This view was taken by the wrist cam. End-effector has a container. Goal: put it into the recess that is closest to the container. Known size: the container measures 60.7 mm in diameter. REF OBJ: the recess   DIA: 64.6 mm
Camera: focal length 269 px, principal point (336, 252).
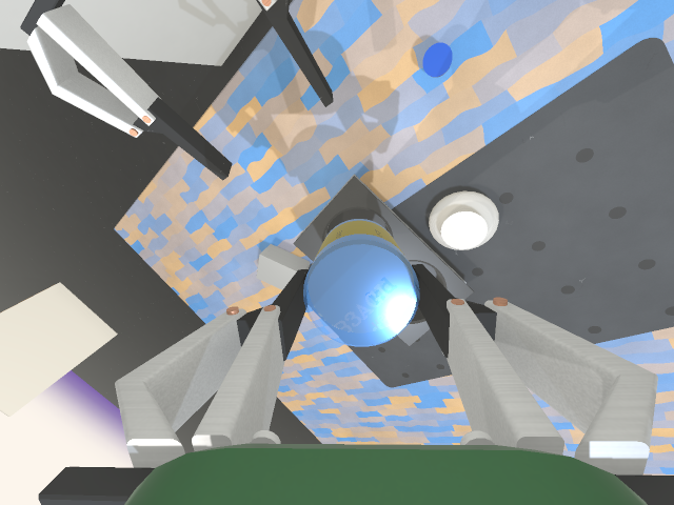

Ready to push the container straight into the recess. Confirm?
Yes. It's lined up and straight, so guide it straight in.
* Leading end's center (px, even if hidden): (358, 255)
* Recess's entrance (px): (357, 242)
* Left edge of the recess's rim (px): (324, 242)
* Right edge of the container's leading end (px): (394, 256)
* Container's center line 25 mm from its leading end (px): (359, 265)
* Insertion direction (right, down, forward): [0.06, -0.25, 0.97]
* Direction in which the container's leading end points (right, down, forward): [0.06, -0.25, 0.97]
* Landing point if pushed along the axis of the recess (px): (358, 244)
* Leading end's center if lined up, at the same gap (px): (357, 254)
